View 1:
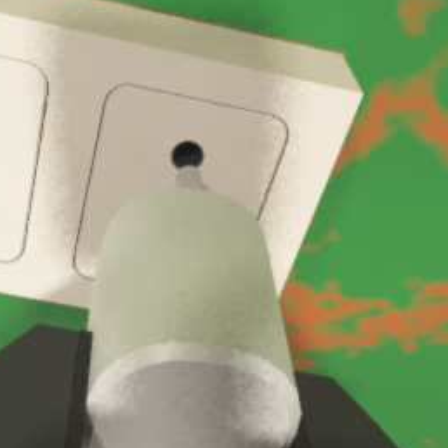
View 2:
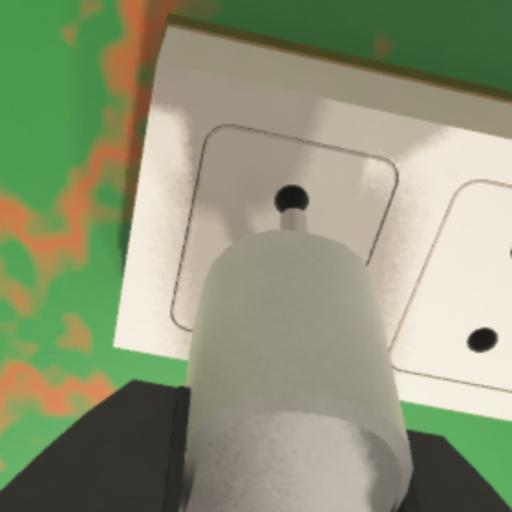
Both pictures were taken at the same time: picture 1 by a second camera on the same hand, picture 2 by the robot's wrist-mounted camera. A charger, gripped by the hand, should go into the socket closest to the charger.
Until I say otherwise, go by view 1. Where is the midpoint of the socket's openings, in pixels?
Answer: (173, 204)
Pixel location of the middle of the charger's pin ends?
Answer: (174, 225)
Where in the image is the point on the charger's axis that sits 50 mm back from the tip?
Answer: (182, 433)
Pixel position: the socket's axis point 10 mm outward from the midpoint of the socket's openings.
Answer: (174, 233)
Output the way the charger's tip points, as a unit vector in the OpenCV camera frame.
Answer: [0.04, -0.63, 0.78]
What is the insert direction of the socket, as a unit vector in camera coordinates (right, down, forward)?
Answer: [0.04, -0.63, 0.78]
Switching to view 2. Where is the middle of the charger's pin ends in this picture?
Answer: (278, 271)
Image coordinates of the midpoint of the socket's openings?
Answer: (277, 251)
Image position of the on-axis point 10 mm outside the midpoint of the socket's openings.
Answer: (278, 281)
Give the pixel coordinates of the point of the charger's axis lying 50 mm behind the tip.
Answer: (286, 489)
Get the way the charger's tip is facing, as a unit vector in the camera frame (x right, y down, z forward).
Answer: [0.04, -0.63, 0.78]
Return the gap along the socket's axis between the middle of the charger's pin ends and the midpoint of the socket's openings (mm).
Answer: 7.0 mm
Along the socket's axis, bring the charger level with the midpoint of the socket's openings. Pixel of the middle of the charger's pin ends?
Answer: (277, 250)
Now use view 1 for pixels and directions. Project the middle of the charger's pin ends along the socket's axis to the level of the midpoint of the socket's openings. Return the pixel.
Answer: (173, 205)
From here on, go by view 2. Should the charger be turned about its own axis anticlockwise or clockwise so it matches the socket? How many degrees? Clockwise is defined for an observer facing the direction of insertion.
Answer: 0°
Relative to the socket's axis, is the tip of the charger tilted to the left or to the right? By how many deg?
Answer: 0°
